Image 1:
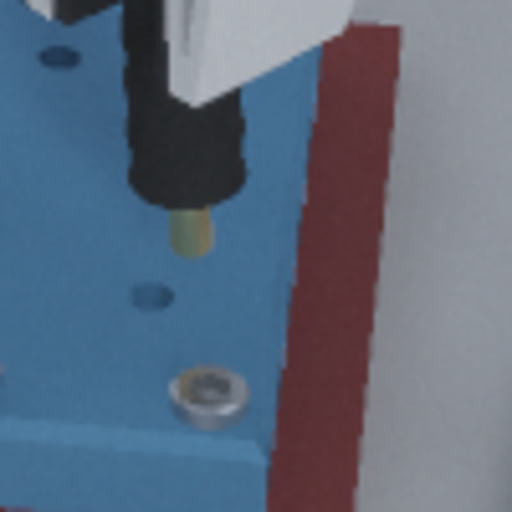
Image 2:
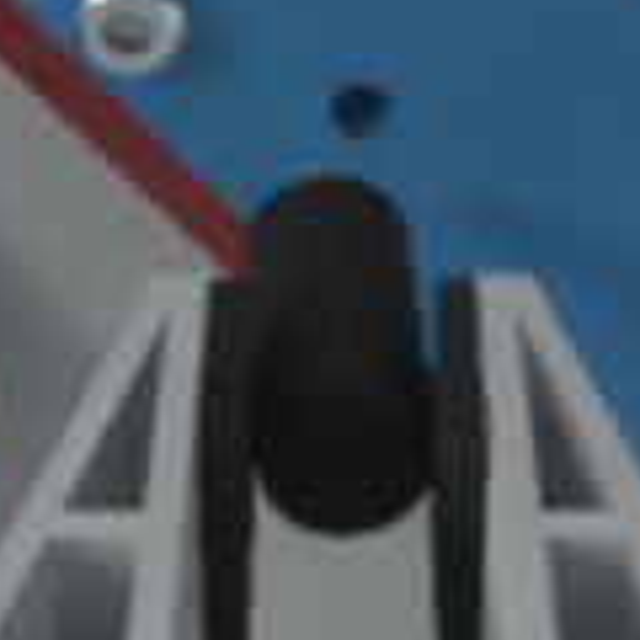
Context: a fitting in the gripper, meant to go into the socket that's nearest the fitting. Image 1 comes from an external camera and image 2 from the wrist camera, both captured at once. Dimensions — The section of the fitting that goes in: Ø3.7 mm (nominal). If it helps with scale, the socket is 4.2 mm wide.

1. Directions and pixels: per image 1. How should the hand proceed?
Swing the fitting's rear end 5° right, pivoting on its tip. Move the fitting 3.3 mm left. Then push it straight in.
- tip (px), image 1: [191, 246]
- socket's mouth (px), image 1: [150, 296]
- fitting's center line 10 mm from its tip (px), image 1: [186, 153]
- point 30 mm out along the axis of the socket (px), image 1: [166, 8]
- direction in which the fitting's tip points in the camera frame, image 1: [0.03, 0.81, 0.59]
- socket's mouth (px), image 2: [360, 111]
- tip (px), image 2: [322, 187]
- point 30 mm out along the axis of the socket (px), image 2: [364, 396]
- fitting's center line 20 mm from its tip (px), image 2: [336, 358]
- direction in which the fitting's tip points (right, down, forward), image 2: [-0.05, -0.46, 0.88]
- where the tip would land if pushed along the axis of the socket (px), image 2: [323, 140]
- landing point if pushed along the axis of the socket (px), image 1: [188, 299]
